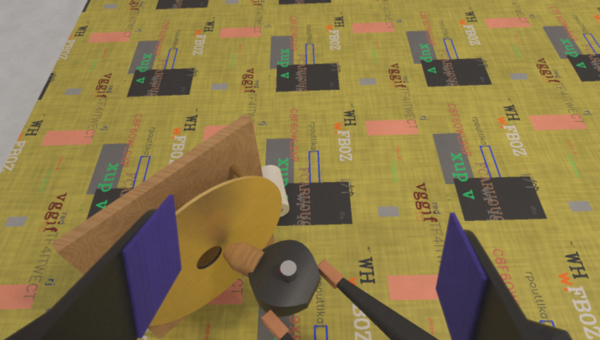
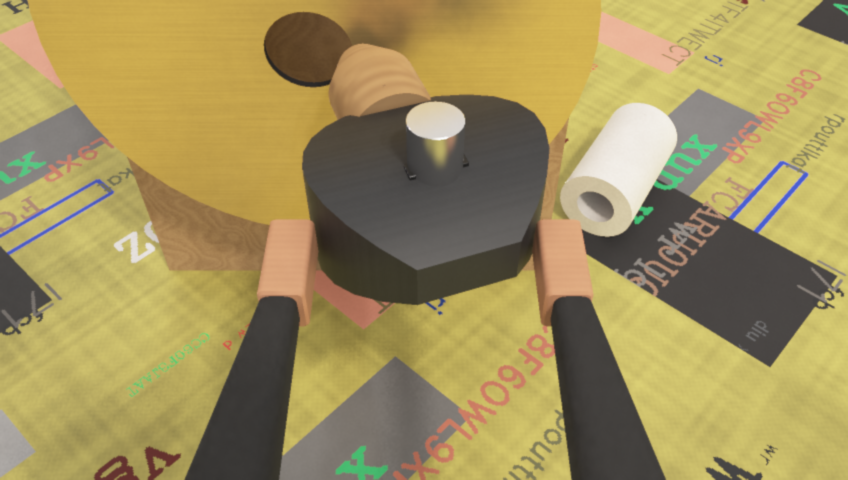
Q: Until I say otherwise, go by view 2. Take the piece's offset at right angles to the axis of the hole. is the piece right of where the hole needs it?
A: yes
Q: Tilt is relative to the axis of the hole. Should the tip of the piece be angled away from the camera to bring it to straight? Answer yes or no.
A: no
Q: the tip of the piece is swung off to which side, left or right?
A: left
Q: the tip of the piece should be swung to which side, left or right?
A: right
